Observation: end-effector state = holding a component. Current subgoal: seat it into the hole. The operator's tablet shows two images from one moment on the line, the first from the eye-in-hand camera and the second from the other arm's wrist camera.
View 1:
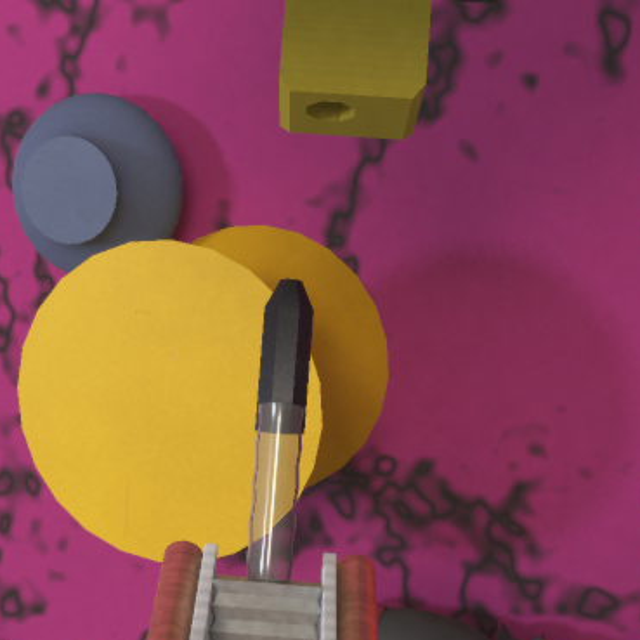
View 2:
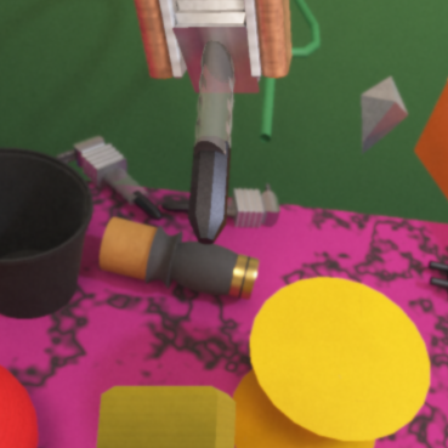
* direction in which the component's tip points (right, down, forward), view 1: [0.08, -1.00, 0.03]
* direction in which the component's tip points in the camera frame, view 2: [0.00, 0.95, -0.30]
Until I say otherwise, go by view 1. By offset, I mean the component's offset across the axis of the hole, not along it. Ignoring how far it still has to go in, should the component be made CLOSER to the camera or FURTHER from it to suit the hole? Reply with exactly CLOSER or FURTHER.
FURTHER
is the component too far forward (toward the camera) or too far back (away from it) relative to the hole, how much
too far forward, 6.2 mm
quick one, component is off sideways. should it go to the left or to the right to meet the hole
to the right
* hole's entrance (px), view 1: [330, 111]
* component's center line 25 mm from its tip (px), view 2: [215, 116]
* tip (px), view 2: [205, 241]
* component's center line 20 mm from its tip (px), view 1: [278, 442]
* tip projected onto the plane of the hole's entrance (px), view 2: [198, 385]
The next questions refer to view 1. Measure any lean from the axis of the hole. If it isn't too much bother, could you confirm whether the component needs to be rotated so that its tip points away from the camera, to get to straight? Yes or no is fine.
Yes
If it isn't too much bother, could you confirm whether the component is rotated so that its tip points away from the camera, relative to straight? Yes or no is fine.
No
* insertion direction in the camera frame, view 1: [0.08, -0.99, 0.10]
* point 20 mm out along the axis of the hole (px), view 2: [193, 277]
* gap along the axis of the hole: 24.4 mm
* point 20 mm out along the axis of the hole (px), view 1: [319, 261]
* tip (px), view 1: [291, 280]
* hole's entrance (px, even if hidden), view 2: [187, 389]
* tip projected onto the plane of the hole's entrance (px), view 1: [305, 90]
